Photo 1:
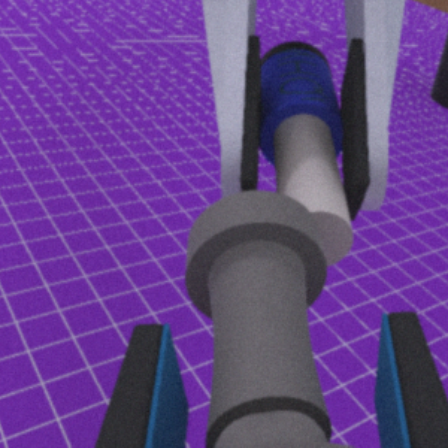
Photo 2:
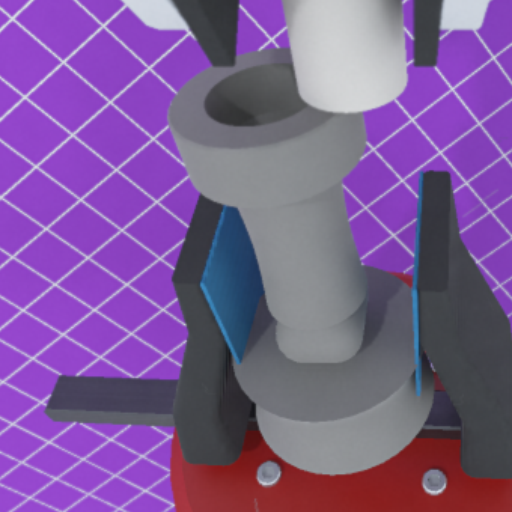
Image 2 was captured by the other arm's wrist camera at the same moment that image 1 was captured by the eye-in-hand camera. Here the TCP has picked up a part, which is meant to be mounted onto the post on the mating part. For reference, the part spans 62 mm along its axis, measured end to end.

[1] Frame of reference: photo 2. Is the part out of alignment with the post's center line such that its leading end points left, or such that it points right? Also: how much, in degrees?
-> left, 2°
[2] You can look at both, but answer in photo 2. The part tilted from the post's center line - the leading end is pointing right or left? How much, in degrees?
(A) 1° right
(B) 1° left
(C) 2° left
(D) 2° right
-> C
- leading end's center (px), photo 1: (254, 242)
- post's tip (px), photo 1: (316, 240)
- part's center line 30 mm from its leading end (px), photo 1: (266, 401)
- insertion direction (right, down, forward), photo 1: [-0.07, -0.46, 0.89]
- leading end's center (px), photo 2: (262, 92)
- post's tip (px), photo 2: (352, 82)
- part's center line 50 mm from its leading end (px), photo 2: (334, 349)
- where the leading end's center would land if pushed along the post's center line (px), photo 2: (261, 88)
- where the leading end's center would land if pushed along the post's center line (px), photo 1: (254, 240)
